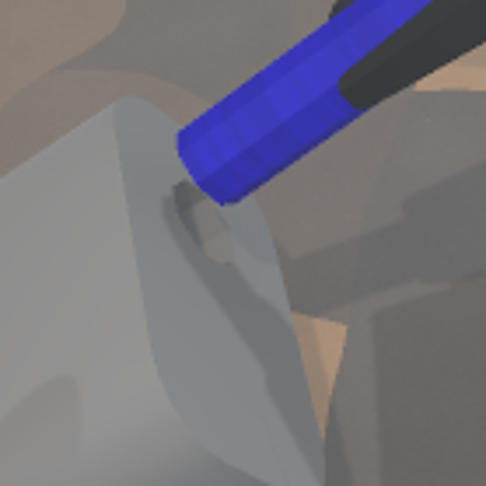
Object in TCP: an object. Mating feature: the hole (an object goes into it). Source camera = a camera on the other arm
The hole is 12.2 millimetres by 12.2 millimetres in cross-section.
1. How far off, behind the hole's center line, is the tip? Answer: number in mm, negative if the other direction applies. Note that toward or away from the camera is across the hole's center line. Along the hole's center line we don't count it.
-6.0
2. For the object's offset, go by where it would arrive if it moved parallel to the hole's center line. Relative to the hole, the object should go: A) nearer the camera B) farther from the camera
B
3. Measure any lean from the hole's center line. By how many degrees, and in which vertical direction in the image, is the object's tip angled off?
3° down
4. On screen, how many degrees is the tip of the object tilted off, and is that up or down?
3°, down
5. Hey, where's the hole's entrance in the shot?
(204, 222)
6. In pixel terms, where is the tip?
(206, 169)
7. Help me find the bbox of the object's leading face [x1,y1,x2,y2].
[176, 133, 234, 205]
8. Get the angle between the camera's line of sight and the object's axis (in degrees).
68°
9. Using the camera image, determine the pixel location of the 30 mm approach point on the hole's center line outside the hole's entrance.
(393, 105)
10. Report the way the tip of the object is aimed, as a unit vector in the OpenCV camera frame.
[-0.80, 0.51, 0.32]
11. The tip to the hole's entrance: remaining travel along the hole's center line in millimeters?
6.6 mm
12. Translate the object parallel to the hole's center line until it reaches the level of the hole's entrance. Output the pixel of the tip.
(164, 195)
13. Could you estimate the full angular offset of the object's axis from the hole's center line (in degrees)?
3°
